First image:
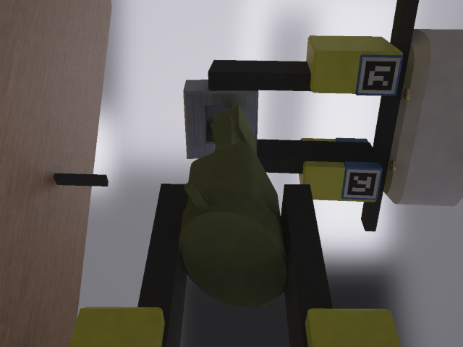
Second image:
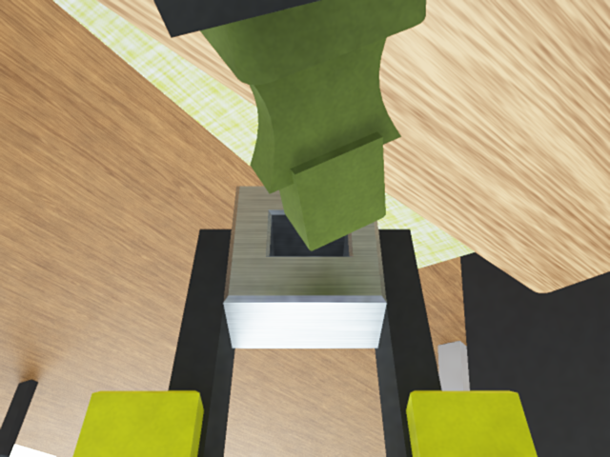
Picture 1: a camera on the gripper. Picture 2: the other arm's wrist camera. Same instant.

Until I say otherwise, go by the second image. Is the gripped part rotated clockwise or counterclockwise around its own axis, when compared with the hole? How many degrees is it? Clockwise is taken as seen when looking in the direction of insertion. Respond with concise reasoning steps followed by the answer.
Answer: Across its tip, its midline runs from (299, 232) to (369, 201)
Matched to the hole, that would run from (295, 220) to (374, 213)
So it's rolled about 26° counterclockwise
Answer: counterclockwise, 26 deg
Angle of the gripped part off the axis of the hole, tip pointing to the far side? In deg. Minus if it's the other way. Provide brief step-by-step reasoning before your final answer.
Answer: If it were straight, the gripped part would be seen about 42° from end-on
It's seen about 44° from end-on
Its tail end leans 44 - 42 = 2° to the far side, so its tip points to the near side
Answer: -2
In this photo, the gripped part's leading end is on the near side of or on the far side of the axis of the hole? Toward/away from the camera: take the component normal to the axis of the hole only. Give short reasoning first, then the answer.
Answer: The second image: tip at (334, 216), hole at (309, 232)
The first image: tip at (234, 124), hole at (218, 124)
Let g be the gap along the axis, d the offset away from the second image's camera, and s the offset to the right in the second image
s ≈ 5.2 mm
In the second image it looks 3.2 mm out along the axis: 0.65 g + 0.76 d - 0.02 s = 3.2
In the first image it looks 6.7 mm across the axis (right is positive): -1.0 d + 0.03 s = 6.7
Solving: g = 12.7 mm, d = -6.5 mm
Answer: near side
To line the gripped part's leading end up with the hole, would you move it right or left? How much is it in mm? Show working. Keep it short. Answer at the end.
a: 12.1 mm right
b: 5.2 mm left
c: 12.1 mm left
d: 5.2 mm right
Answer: Tip at (334, 216), hole at (309, 232)
Gap along the axis ≈ 12.9 mm
Pushed straight in, it lands at (332, 256)
Its miss has a component of 23.9 px right
Scale that way ≈ 4.59 px/mm
Offset = 23.9 / 4.59 = 5.2 mm
Answer: b
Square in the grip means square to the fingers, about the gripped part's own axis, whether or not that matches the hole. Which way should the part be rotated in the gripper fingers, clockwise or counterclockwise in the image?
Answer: Clockwise
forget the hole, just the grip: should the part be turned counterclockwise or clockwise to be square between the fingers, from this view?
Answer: clockwise
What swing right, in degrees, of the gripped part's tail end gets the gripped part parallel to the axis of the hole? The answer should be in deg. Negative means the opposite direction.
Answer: 8
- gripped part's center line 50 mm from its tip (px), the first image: (235, 197)
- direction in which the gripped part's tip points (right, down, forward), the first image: [0.00, -0.57, 0.82]
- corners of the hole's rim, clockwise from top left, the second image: (271, 212), (346, 212), (349, 254), (269, 254)
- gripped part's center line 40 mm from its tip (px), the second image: (308, 28)
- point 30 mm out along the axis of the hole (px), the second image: (310, 126)
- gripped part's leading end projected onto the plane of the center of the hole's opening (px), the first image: (233, 114)
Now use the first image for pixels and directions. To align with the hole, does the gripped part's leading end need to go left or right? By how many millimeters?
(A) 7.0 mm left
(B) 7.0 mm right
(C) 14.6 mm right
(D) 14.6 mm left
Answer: A
